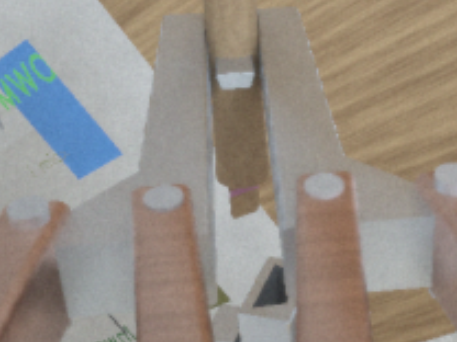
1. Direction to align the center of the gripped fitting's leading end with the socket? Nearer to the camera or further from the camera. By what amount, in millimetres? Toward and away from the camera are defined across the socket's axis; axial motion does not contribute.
Nearer, 0.8 mm
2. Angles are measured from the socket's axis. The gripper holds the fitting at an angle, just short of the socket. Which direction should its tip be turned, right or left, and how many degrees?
Right, 2 degrees
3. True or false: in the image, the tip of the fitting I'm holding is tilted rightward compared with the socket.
False
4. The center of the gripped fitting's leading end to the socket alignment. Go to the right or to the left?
Right
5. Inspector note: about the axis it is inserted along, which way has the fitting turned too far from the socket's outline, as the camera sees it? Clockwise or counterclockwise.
counterclockwise
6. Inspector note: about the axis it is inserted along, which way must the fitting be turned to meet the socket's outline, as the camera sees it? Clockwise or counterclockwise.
clockwise
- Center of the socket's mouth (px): (278, 287)
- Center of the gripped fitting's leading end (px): (244, 202)
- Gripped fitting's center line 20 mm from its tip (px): (237, 104)
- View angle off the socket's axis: 50°
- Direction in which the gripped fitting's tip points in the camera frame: [0.03, 0.85, 0.53]
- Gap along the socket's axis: 19.7 mm
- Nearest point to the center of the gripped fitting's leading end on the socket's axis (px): (269, 201)
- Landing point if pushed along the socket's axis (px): (254, 287)
